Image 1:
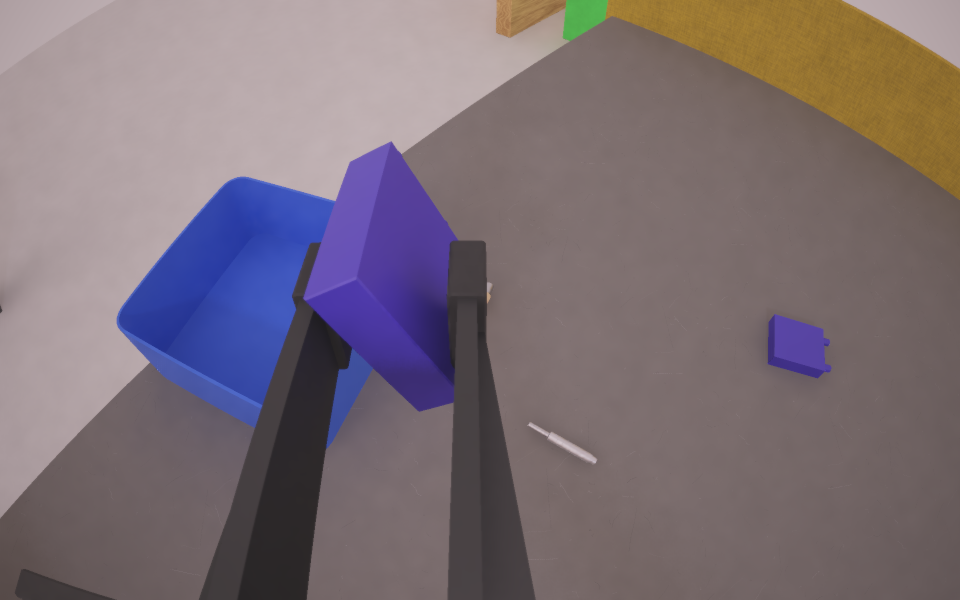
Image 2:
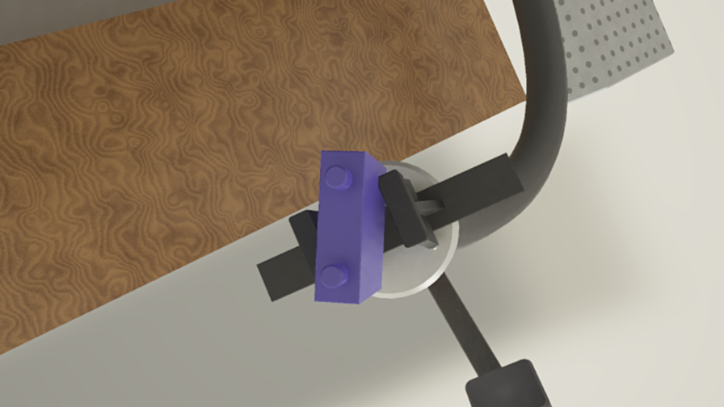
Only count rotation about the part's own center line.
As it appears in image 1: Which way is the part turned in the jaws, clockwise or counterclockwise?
Counterclockwise
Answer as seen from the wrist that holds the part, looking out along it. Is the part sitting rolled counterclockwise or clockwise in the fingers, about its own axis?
Counterclockwise
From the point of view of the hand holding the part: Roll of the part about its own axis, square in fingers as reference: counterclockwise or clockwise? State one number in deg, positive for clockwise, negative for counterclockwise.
-26.3
